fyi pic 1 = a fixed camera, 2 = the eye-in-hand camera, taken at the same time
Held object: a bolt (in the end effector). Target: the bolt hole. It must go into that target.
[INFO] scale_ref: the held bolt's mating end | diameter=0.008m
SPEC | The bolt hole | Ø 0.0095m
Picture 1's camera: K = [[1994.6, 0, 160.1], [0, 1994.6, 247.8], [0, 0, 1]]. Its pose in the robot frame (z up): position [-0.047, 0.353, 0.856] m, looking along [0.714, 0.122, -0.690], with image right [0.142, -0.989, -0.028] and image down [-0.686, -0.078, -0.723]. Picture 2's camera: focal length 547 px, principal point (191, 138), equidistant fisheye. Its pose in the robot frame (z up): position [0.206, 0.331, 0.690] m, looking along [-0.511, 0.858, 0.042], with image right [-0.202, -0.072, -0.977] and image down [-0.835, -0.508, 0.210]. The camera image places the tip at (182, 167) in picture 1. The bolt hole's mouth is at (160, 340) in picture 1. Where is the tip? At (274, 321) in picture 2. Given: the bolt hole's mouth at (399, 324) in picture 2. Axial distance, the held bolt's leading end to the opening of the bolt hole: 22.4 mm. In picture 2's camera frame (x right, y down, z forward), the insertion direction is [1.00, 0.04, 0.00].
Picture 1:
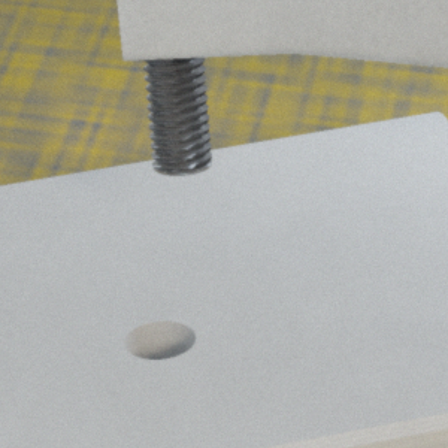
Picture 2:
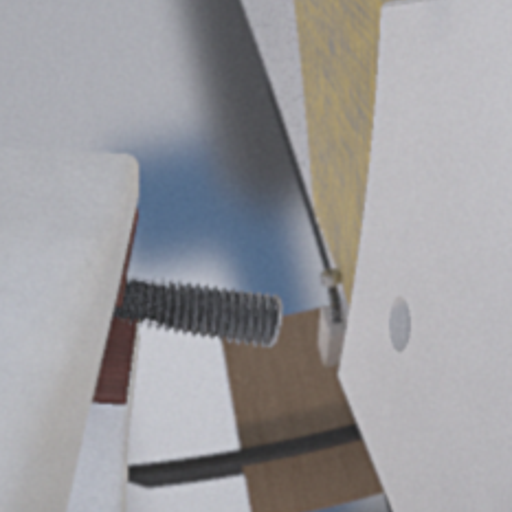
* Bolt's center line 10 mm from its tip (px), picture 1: (176, 92)
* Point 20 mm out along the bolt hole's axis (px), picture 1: (146, 206)
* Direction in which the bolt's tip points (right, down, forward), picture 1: [0.08, 0.94, 0.34]
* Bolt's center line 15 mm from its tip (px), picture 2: (172, 306)
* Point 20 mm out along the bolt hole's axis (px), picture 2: (281, 327)
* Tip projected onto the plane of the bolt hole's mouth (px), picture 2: (416, 317)
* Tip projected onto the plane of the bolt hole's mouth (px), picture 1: (195, 316)
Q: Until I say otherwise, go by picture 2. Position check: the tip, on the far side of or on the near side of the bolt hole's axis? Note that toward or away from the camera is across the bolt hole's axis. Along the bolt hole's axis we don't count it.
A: Near side
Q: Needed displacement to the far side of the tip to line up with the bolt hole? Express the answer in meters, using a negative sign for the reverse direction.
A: 0.007
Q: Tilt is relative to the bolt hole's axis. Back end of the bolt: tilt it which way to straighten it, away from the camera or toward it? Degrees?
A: Away from the camera, 6.1°
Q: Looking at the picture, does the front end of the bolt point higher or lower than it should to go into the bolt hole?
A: lower
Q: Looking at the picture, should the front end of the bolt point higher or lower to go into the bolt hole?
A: higher
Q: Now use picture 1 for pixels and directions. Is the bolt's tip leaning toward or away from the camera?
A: It's leaning toward the camera.
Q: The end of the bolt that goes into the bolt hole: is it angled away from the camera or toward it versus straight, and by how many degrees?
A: Toward the camera, 9.0°
